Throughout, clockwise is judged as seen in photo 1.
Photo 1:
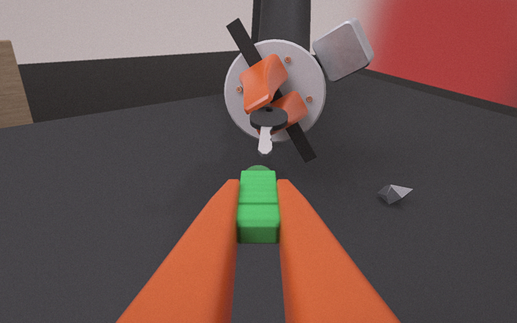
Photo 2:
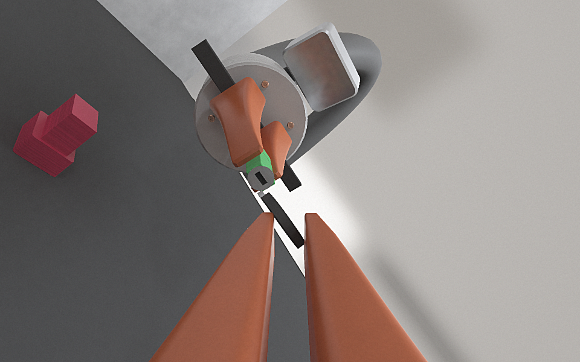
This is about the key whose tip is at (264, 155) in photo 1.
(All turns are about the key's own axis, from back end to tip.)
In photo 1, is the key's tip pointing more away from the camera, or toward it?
Toward
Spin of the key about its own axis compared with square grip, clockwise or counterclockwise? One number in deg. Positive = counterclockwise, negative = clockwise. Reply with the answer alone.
-33
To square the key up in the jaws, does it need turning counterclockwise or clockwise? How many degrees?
33 degrees counterclockwise
